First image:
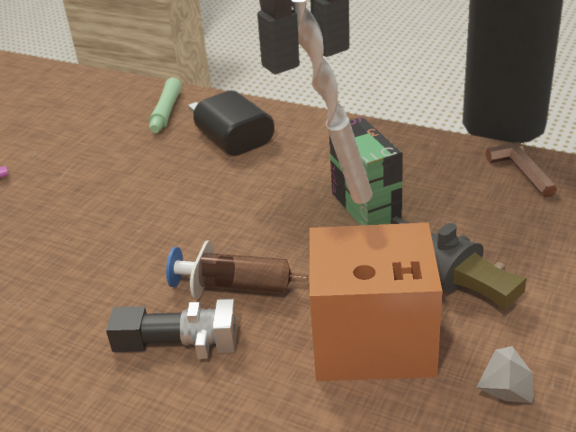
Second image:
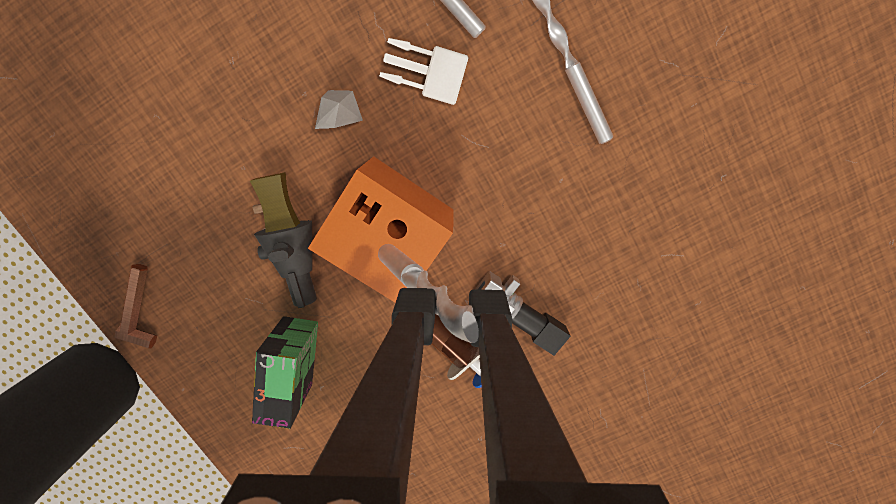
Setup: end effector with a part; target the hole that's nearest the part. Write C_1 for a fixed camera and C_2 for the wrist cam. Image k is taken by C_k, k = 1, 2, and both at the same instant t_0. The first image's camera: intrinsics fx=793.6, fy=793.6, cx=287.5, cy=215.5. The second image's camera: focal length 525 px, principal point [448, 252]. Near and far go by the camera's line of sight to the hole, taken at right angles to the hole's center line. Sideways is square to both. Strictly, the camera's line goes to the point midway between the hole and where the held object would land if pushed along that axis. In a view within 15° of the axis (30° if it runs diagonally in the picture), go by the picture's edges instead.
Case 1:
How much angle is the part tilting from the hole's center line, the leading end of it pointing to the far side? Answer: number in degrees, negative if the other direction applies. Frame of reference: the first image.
17

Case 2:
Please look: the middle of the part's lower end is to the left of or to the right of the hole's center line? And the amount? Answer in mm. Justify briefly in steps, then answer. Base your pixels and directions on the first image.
Leading end at [362, 196], hole at [364, 272]
Gap along the axis ≈ 39.4 mm
Pushed straight in, it lands at [364, 272]
Its miss has a component of 0.4 px left
Scale that way ≈ 2.38 px/mm
Offset = 0.4 / 2.38 = 0.2 mm
=> 0.2 mm left

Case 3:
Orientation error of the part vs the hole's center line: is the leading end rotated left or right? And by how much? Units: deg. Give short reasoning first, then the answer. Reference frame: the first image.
Leading end at [362, 196]
50 mm back along its center line: [333, 109]
If it were straight, that would be at [360, 81]
The difference has a component of 27.0 px left
At about 2.86 px/mm, that's 27.0 / 2.86 = 9.4 mm
Its back end leans asin(9.4 / 50) = 11° that way, so its leading end points right
=> 11 degrees right
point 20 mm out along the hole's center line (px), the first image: [363, 235]
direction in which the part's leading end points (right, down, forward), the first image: [0.27, 0.58, 0.76]
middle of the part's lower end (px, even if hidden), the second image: [387, 253]
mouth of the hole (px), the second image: [397, 229]
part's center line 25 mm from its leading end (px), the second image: [400, 265]
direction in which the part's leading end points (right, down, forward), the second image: [-0.30, -0.17, 0.94]
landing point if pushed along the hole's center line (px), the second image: [397, 228]
